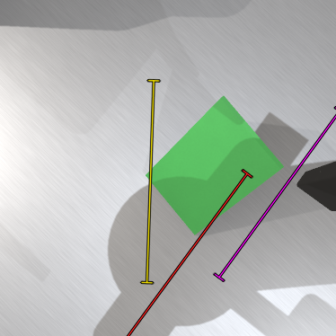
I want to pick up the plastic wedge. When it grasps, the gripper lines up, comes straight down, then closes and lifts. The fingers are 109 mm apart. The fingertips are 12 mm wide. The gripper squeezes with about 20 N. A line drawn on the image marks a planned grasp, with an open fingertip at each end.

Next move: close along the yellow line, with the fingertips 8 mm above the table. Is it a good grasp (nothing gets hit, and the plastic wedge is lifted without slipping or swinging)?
No.
